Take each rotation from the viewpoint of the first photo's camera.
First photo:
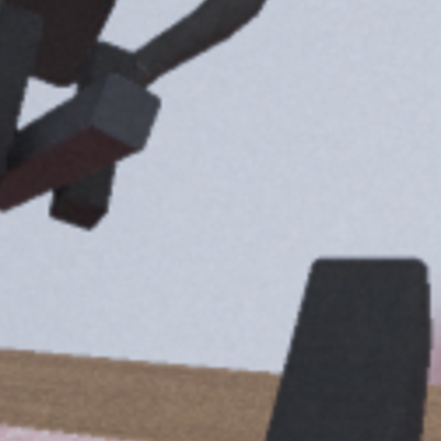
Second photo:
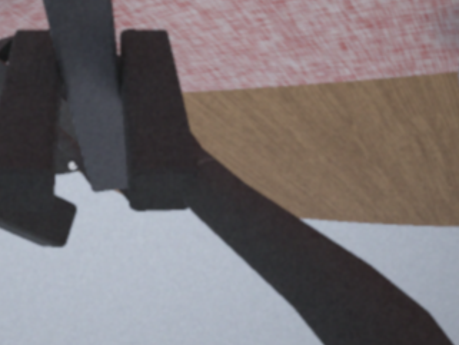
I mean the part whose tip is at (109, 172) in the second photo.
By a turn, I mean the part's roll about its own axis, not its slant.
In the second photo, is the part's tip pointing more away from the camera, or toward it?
Away
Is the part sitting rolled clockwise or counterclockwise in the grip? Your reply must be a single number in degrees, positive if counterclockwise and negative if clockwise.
-6
